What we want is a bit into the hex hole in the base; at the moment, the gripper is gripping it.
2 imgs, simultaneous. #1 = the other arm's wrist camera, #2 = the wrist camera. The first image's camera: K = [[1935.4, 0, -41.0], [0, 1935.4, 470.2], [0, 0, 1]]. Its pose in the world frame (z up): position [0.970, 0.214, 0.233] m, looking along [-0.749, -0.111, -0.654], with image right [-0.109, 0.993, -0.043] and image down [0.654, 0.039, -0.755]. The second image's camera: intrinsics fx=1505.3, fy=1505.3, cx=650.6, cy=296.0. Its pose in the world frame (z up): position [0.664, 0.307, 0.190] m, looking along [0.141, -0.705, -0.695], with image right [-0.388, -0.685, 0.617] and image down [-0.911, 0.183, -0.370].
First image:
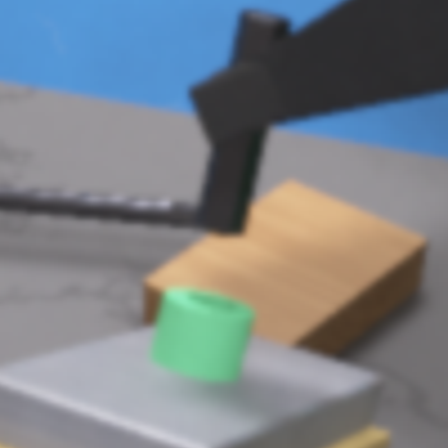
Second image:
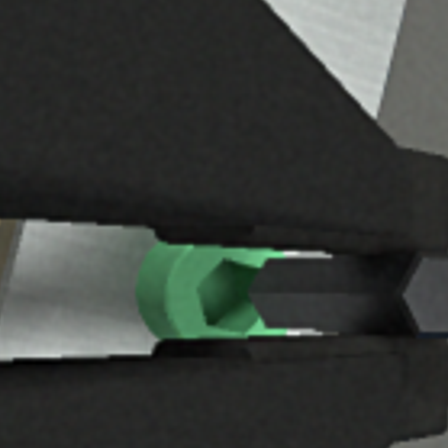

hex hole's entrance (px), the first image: (210, 301)
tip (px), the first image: (219, 231)
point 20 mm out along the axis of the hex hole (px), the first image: (239, 183)
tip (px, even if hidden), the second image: (283, 293)
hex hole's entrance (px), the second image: (234, 296)
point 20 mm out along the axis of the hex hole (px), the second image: (302, 311)
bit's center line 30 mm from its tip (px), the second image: (412, 295)
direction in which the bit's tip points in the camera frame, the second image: [-0.59, -0.01, 0.81]
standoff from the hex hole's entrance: 12 mm
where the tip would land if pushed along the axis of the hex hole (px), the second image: (245, 285)
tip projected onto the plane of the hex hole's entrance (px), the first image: (202, 300)
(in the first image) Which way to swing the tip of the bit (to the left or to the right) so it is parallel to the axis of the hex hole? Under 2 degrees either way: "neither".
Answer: neither
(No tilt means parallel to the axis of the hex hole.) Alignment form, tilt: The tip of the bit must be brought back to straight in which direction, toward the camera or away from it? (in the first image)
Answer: The tip must be brought back 4° toward the camera.
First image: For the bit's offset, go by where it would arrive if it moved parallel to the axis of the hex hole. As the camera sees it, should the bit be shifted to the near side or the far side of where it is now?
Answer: the far side
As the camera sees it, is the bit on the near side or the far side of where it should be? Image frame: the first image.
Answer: the near side
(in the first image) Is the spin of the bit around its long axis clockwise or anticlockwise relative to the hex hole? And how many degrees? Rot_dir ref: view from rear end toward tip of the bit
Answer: anticlockwise, 13 degrees
